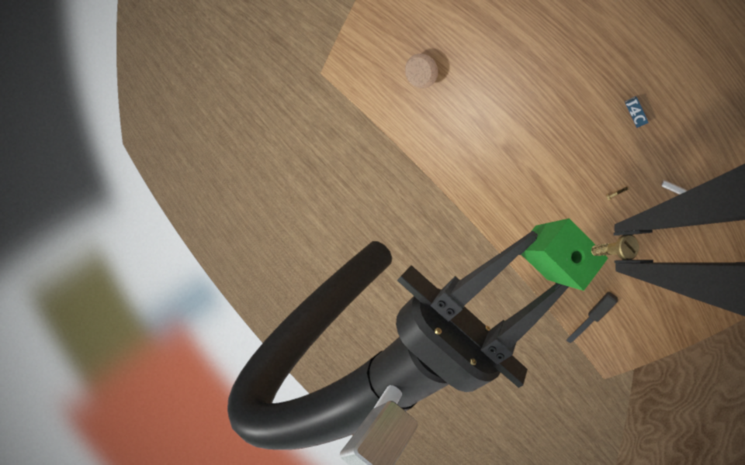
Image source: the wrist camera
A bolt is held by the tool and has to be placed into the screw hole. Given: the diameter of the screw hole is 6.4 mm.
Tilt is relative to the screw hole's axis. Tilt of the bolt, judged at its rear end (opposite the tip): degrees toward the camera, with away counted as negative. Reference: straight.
2°
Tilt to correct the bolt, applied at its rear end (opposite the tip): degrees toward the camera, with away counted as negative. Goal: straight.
-2°
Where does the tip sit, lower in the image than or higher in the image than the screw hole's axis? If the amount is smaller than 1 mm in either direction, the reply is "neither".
Higher
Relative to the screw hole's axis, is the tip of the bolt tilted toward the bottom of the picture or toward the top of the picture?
Down
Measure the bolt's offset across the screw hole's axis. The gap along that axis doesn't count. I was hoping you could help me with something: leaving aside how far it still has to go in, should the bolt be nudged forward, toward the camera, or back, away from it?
forward
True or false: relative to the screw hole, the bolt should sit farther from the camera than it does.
False
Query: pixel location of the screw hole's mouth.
(577, 257)
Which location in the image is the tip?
(595, 250)
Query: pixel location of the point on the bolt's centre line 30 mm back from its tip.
(627, 247)
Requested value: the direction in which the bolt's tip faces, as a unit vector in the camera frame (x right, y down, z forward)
[0.20, 0.09, 0.98]
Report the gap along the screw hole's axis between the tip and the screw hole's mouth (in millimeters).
18 mm
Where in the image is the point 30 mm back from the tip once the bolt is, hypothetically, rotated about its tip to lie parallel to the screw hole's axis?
(629, 251)
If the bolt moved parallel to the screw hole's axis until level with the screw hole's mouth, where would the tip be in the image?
(580, 250)
